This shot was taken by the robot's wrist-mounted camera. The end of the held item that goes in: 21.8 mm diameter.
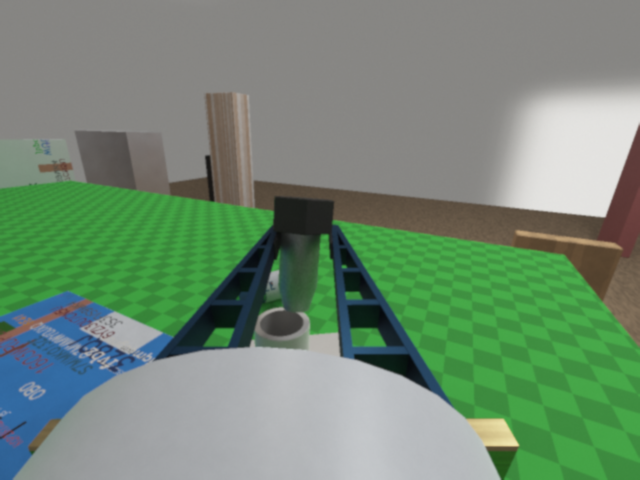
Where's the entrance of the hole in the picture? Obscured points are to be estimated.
(282, 322)
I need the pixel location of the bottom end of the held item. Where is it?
(296, 307)
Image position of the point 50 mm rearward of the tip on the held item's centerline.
(301, 220)
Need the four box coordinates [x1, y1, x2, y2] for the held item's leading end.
[283, 302, 309, 312]
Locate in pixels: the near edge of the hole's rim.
(281, 336)
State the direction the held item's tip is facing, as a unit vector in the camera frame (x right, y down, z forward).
[-0.07, 0.99, 0.15]
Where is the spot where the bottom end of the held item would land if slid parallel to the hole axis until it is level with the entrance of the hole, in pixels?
(296, 319)
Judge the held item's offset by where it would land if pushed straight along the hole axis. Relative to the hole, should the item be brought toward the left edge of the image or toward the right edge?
It should be brought toward the left edge.
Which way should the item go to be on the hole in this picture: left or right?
left
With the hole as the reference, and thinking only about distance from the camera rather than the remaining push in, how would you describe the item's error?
Further from the camera than the target
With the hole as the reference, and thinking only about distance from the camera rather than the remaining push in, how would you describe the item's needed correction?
Closer to the camera
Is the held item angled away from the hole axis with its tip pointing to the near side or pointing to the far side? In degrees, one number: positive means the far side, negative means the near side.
-11
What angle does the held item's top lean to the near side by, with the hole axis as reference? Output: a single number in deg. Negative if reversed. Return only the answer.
-11
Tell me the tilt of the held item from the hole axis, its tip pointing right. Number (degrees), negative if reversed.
-4
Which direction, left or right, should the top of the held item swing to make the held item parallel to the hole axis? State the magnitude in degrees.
left, 4°
